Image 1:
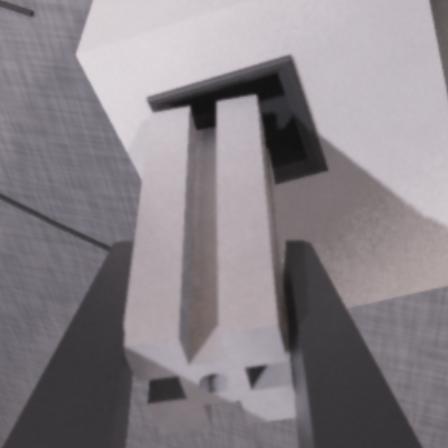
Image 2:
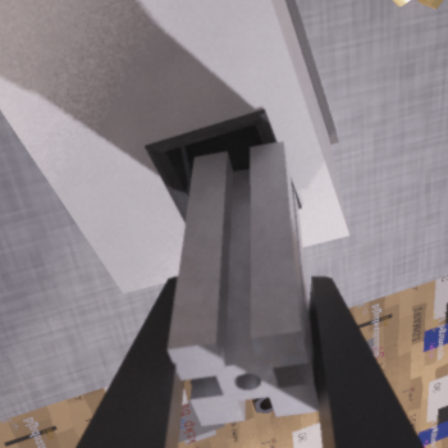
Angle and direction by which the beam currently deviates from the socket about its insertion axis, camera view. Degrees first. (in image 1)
7° clockwise
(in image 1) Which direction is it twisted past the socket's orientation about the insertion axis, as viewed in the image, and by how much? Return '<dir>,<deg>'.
clockwise,7
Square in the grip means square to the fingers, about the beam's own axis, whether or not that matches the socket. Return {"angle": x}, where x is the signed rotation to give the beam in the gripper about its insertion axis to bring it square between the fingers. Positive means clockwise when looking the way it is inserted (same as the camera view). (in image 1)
{"angle": 12}
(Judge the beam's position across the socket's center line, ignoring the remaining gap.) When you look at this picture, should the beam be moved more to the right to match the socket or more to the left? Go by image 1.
right
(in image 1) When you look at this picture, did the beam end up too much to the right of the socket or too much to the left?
left
